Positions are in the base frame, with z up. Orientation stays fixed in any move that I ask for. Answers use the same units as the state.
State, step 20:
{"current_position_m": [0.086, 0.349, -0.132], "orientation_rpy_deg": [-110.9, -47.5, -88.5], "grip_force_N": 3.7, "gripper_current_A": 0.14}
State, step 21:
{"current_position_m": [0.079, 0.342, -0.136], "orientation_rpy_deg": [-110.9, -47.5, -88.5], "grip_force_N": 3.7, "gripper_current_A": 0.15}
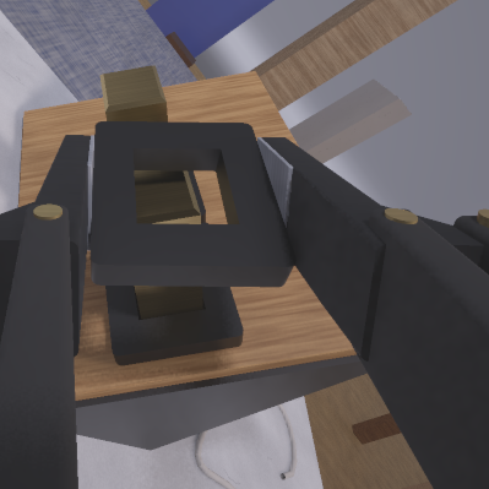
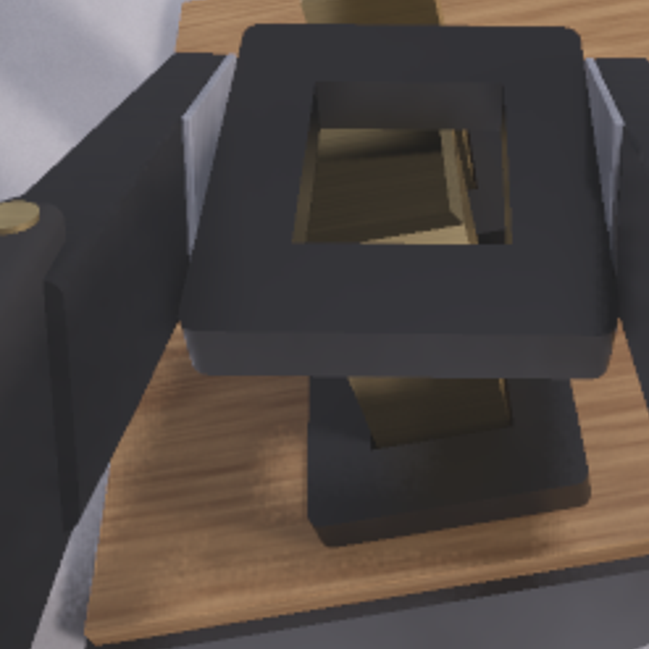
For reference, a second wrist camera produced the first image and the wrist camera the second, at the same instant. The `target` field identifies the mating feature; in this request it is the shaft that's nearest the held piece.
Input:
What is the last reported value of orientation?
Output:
[-110.9, -47.5, -88.5]
